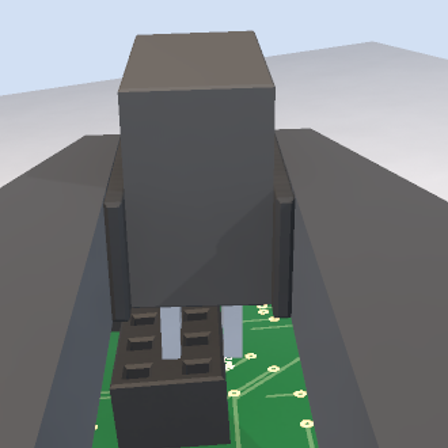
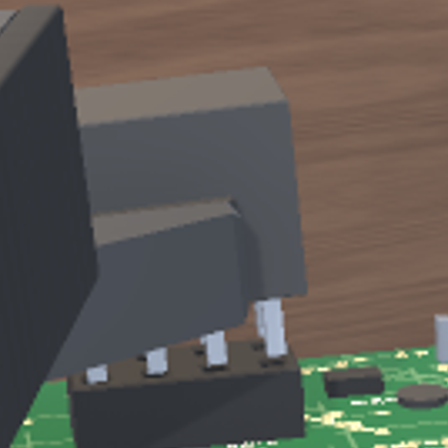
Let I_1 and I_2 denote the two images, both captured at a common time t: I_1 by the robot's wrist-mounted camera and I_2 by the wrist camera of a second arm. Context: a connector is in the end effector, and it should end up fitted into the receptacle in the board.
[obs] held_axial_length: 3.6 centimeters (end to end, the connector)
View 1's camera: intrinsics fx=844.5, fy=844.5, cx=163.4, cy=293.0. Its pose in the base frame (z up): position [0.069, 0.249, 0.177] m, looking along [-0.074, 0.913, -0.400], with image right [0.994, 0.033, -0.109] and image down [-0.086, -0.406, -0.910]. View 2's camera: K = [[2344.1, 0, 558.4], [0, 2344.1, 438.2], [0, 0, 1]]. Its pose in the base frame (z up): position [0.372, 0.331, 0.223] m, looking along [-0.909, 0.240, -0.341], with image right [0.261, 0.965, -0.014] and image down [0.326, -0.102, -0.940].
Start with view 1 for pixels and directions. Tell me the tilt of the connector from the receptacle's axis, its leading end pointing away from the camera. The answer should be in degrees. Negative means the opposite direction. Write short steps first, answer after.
If it were straight, the connector would be seen about 65° from end-on
It's seen about 62° from end-on
Its upper end leans 65 - 62 = 3° toward the camera, so its leading end points away from the camera
So: 3
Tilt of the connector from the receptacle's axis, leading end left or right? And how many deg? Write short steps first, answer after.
Leading end at (201,310)
30 mm back along its center line: (196,104)
If it were straight, that would be at (180,102)
The difference has a component of 15.7 px right
At about 7.75 px/mm, that's 15.7 / 7.75 = 2.0 mm
Its upper end leans asin(2.0 / 30) = 4° that way, so its leading end points left
So: Left, 4°
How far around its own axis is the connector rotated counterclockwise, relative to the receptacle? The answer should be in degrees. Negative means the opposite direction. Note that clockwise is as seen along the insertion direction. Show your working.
Across its leading end, its midline runs from (165,311) to (237,309)
Matched to the receptacle, that would run from (165,311) to (237,309)
So it's rolled about 0°
So: 0
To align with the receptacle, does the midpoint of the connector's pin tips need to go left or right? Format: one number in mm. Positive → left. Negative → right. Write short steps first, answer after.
Leading end at (201,310), receptacle at (169,328)
Gap along the axis ≈ 2.5 mm
Pushed straight in, it lands at (202,326)
Its miss has a component of 33.2 px right
Scale that way ≈ 6.86 px/mm
Offset = 33.2 / 6.86 = 4.8 mm
So: 4.8
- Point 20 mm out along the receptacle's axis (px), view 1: (154,197)
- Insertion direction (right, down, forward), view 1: [0.11, 0.91, 0.40]
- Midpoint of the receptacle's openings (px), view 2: (182,361)
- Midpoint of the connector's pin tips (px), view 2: (183,354)
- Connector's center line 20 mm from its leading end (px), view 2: (166,214)
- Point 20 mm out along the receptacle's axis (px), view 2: (171,220)
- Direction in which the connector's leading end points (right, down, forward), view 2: [0.05, 0.91, 0.42]
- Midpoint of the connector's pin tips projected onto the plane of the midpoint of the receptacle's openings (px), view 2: (185,372)
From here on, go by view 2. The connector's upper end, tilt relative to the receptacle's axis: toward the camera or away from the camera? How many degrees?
Toward, 4°
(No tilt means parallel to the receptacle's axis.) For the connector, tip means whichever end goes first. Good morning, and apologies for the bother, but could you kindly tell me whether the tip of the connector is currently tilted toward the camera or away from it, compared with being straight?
Away
